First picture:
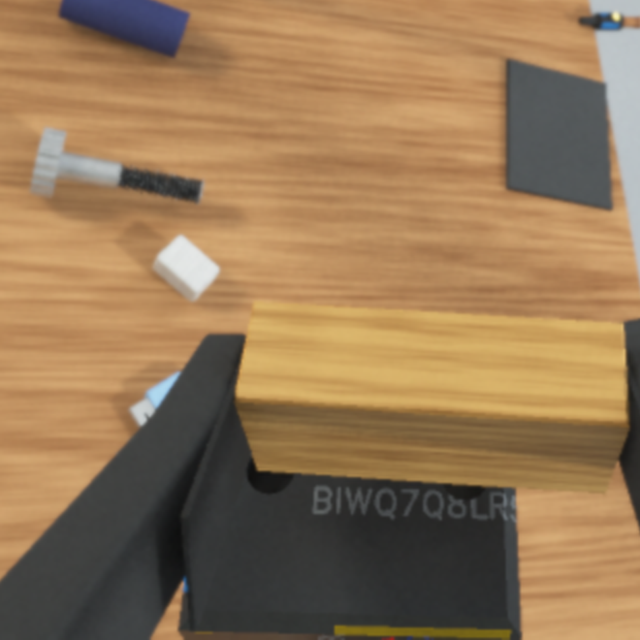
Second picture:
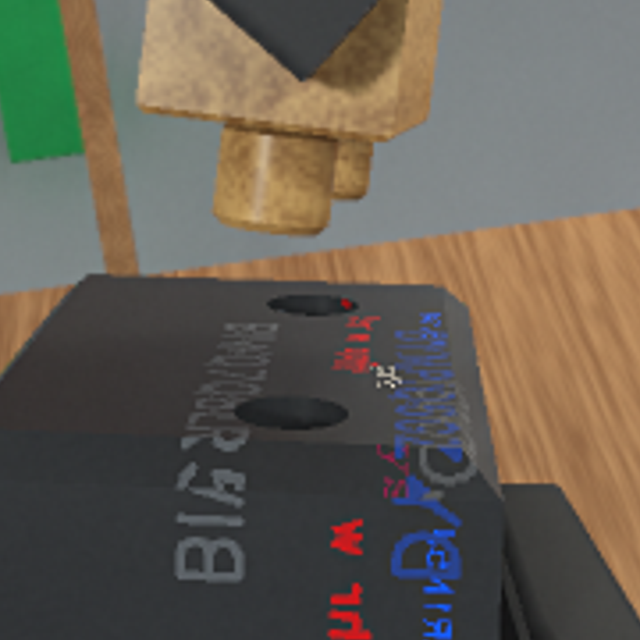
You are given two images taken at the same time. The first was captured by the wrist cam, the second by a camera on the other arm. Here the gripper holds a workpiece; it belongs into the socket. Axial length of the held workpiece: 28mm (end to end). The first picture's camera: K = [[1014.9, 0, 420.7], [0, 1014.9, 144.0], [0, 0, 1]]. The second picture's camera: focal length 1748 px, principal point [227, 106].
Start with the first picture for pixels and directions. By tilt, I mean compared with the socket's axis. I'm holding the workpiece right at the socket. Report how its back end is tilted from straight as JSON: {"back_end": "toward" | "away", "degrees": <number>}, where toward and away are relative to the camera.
{"back_end": "away", "degrees": 4}
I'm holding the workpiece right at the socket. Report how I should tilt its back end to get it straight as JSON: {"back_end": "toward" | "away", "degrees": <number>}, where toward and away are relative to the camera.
{"back_end": "toward", "degrees": 4}
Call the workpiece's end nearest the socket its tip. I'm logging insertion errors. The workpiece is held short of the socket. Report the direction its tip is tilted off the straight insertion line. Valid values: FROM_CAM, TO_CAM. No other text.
TO_CAM
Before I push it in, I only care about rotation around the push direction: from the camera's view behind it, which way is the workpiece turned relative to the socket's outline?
Clockwise
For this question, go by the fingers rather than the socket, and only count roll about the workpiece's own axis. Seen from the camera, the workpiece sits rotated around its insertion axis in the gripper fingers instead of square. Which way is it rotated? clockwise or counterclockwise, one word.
clockwise
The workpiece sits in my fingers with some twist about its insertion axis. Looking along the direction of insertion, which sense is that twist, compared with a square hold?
Clockwise
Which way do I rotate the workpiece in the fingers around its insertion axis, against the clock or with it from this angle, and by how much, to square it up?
Against the clock, 4°
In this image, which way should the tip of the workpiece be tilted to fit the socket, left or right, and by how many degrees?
Left, 7 degrees
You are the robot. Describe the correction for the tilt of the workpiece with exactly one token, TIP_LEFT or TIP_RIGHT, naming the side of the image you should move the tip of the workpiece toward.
TIP_LEFT
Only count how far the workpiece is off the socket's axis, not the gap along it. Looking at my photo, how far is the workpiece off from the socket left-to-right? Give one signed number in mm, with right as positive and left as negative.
+8.7 mm
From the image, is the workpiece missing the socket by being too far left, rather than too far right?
No
